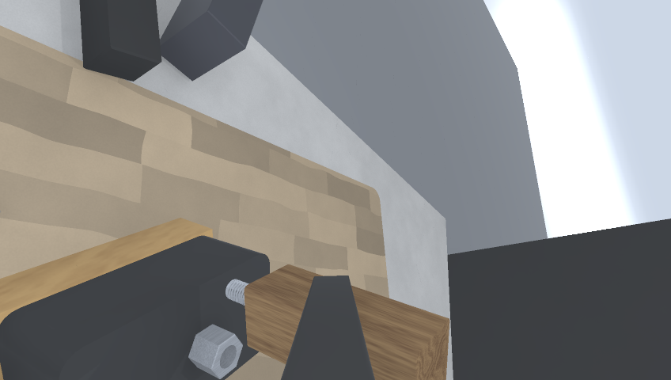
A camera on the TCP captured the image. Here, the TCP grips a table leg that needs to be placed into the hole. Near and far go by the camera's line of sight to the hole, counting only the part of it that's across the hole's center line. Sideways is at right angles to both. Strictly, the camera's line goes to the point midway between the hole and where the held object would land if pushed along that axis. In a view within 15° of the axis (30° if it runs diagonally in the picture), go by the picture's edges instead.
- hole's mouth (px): (228, 356)
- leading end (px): (233, 288)
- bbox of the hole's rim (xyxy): [219, 345, 236, 368]
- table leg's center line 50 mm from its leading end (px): (339, 332)
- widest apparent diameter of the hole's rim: 26 px
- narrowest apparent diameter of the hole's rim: 13 px
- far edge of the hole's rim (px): (234, 358)
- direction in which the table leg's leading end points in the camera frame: [-0.81, -0.13, 0.58]
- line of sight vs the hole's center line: 55 deg
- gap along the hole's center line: 4.2 mm
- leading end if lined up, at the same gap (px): (235, 360)
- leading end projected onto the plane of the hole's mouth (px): (225, 285)
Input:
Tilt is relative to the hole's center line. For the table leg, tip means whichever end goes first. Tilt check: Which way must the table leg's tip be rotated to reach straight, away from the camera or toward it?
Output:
The tip must be rotated 6° toward the camera.
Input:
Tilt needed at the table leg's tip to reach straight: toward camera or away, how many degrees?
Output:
Toward, 6°
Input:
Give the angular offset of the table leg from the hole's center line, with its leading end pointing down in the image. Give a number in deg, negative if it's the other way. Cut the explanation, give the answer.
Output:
-1
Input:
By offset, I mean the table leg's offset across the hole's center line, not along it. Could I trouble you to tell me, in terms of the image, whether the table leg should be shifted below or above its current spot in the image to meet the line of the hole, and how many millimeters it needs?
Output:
Below, 23.6 mm
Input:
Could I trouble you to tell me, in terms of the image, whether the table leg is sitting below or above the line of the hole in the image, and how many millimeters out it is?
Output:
Above, 23.6 mm
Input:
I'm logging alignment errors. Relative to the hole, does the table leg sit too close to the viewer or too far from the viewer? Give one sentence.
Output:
It sits too close to the viewer.
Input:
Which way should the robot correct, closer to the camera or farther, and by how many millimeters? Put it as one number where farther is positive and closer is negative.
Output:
+21.9 mm
